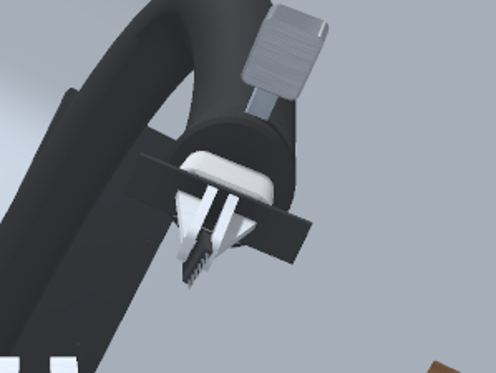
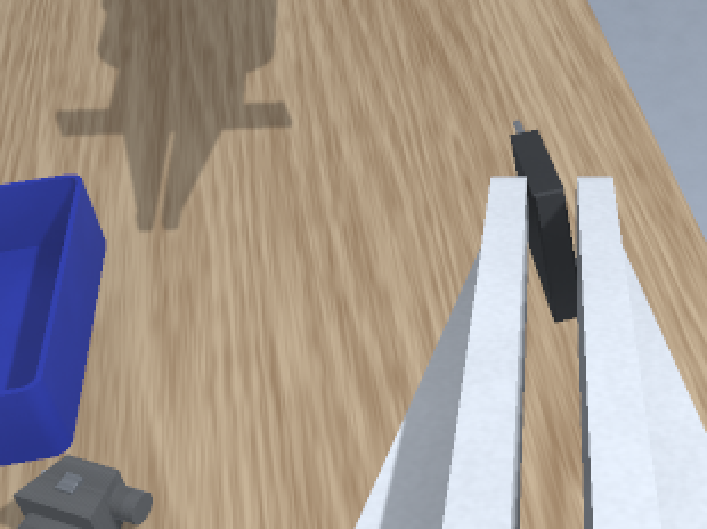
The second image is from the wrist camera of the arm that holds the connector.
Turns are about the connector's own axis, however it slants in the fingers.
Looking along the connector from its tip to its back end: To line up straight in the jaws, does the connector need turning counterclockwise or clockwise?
Counterclockwise
